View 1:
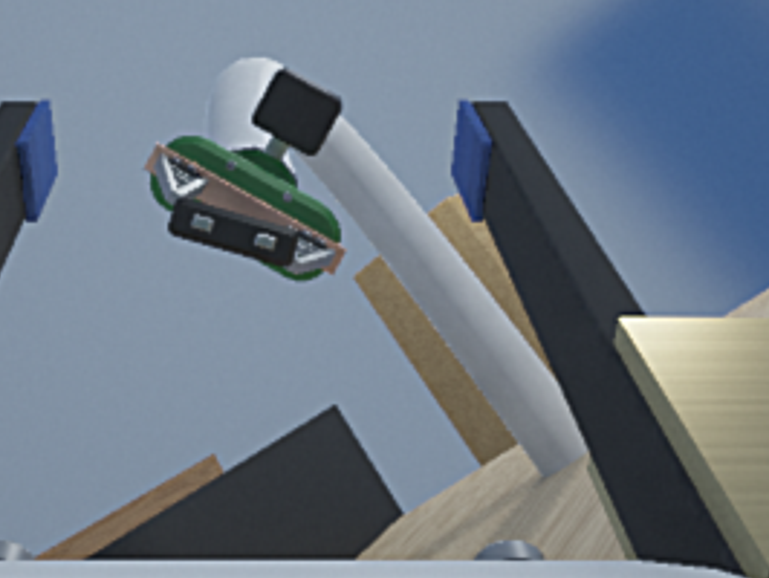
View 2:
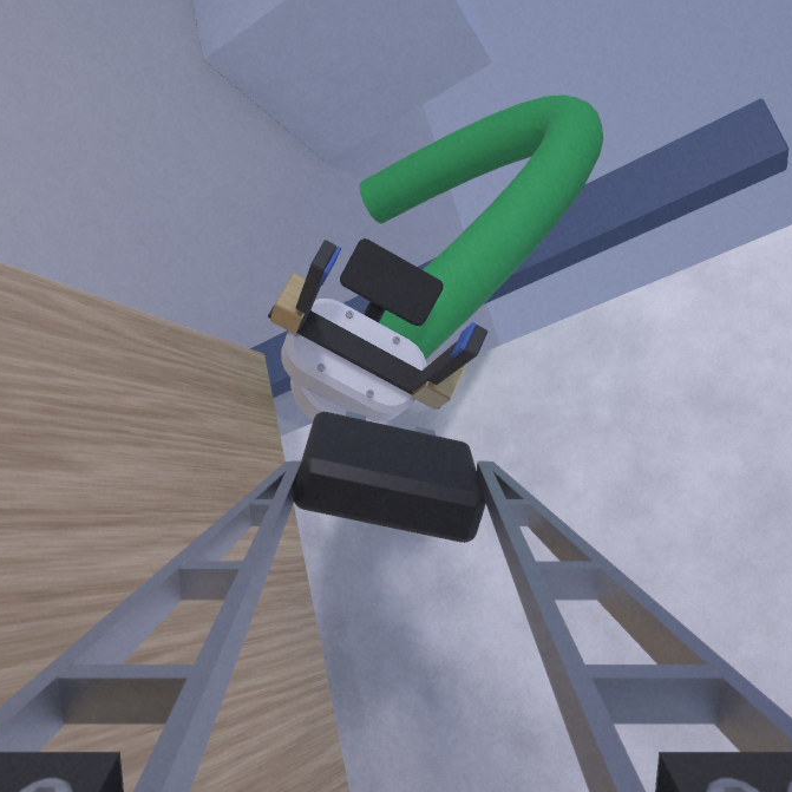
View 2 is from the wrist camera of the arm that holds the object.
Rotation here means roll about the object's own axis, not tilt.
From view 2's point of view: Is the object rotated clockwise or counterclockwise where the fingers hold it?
clockwise

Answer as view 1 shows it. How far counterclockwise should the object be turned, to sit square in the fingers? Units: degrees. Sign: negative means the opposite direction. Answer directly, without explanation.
-13

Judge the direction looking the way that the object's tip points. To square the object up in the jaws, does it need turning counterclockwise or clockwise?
counterclockwise

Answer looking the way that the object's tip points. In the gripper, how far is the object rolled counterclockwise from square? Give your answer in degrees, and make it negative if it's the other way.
-13
